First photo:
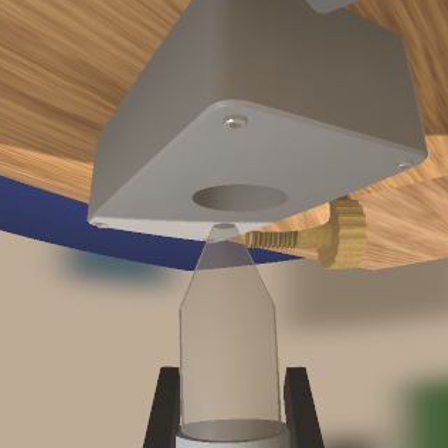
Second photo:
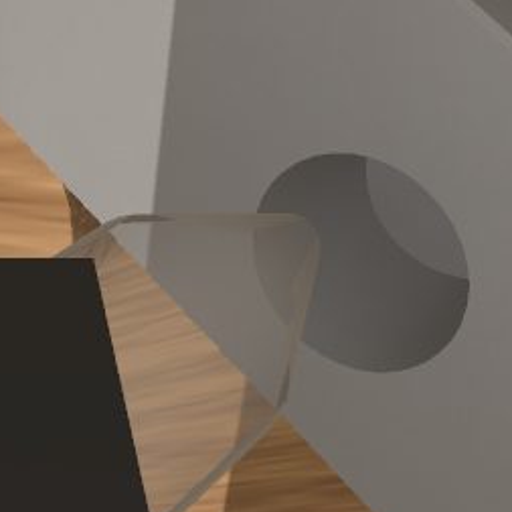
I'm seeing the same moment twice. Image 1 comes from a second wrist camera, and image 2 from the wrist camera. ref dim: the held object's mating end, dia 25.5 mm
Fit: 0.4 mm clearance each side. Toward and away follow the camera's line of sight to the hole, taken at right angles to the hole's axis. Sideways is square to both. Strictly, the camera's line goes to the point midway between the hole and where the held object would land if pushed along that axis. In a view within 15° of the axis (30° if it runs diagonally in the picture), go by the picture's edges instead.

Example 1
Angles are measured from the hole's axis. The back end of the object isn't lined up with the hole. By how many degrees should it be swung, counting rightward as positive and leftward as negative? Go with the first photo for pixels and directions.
-2.3°
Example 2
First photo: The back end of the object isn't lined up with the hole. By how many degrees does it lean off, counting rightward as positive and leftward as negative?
+2.3°
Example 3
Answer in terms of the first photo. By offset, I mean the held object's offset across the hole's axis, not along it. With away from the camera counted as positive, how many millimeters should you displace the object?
-4.4 mm
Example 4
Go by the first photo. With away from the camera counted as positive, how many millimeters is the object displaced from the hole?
4.4 mm
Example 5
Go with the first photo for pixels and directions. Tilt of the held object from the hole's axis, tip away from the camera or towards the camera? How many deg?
1.0° away
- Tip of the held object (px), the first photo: (224, 226)
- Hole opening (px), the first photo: (240, 199)
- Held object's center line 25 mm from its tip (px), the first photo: (227, 315)
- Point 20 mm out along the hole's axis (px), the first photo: (240, 272)
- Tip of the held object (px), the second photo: (294, 240)
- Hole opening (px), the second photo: (353, 265)
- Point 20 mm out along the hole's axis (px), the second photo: (257, 340)
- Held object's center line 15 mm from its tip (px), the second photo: (217, 300)
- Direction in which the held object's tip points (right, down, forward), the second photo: [0.66, -0.44, 0.61]
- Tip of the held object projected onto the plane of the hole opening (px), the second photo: (324, 219)
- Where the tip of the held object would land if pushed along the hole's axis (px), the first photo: (224, 203)
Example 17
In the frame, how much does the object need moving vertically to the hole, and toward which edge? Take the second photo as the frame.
6.1 mm, toward the bottom edge
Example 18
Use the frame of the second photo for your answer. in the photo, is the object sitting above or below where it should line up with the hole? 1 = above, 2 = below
1
